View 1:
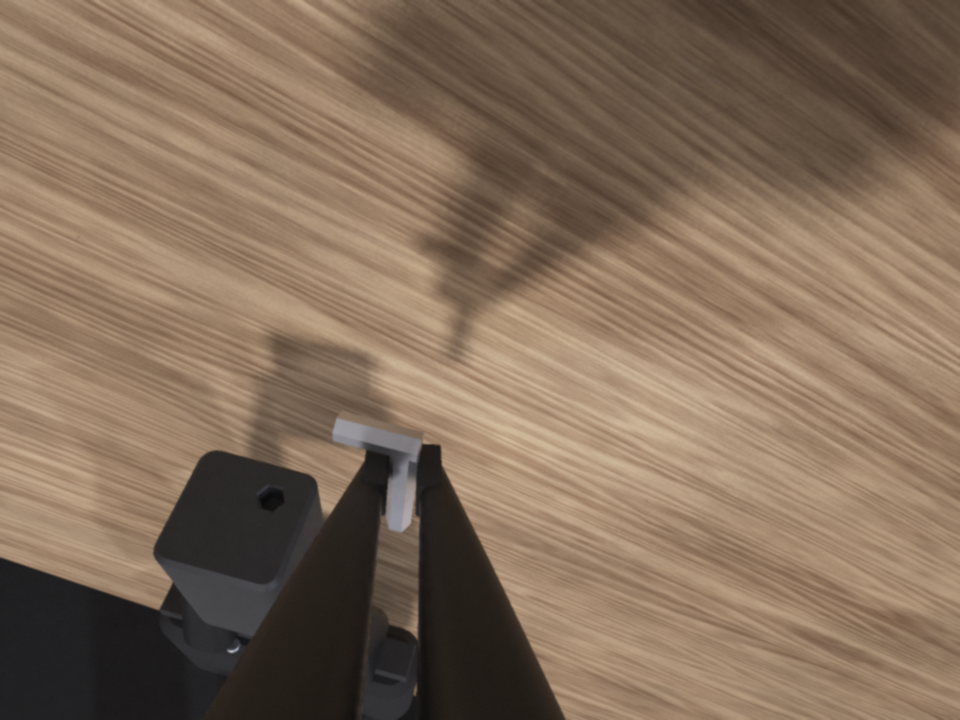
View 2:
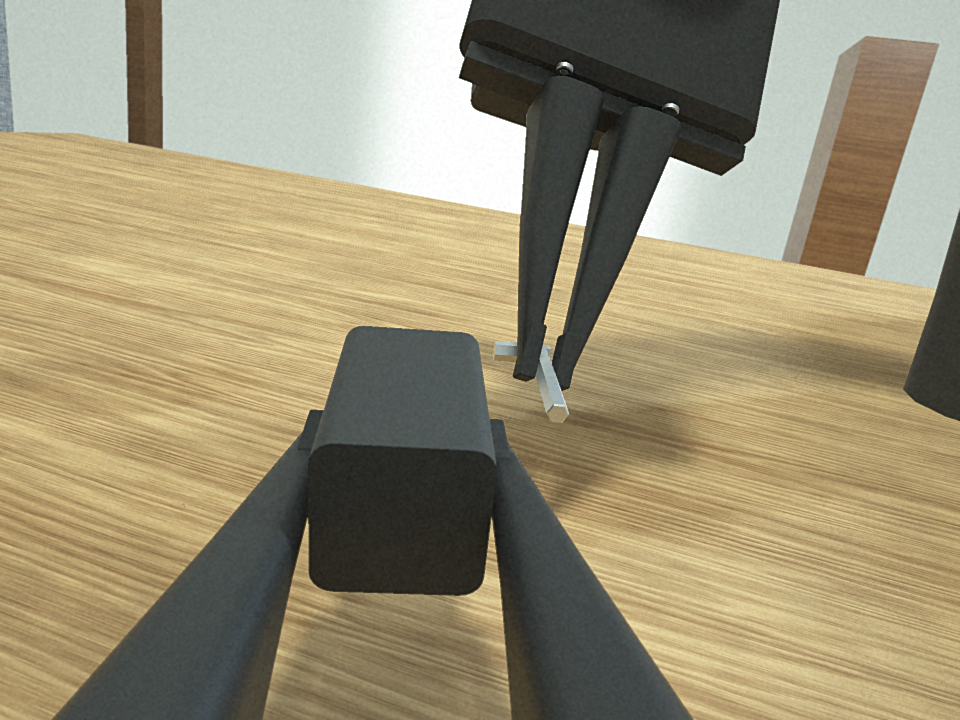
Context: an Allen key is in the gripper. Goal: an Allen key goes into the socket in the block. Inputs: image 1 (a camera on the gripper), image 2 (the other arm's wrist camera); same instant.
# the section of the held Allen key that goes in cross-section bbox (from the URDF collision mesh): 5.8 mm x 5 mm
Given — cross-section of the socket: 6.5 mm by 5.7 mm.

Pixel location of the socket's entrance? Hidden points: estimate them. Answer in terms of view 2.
(432, 410)

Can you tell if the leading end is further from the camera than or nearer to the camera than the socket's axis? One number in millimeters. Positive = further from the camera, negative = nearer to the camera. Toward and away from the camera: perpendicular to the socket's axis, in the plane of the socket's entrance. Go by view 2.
+9

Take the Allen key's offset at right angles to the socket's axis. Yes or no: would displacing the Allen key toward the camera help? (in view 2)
Yes

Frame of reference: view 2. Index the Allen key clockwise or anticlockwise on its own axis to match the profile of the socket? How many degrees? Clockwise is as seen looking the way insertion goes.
clockwise, 1°

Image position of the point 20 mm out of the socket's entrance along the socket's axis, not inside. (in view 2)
(432, 374)

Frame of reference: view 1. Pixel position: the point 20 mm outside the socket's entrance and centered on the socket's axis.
(259, 460)

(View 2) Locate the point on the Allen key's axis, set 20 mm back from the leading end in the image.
(547, 379)

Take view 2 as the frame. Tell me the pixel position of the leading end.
(558, 414)

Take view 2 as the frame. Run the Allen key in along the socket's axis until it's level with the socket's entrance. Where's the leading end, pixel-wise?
(560, 422)

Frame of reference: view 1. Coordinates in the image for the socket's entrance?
(271, 498)

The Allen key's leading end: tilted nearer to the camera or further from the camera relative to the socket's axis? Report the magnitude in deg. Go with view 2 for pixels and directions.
nearer, 1°

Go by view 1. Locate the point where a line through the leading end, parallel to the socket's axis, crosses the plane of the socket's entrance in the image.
(397, 527)

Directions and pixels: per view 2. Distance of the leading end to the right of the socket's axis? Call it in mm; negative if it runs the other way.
+30

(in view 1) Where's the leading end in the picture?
(398, 521)

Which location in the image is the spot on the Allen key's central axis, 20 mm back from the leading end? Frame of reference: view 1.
(401, 484)
